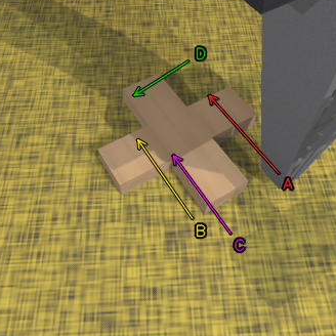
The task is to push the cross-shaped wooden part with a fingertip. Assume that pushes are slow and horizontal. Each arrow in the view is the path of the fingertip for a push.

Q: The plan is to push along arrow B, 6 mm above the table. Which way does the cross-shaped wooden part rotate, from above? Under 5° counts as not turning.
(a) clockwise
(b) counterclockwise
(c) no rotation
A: a
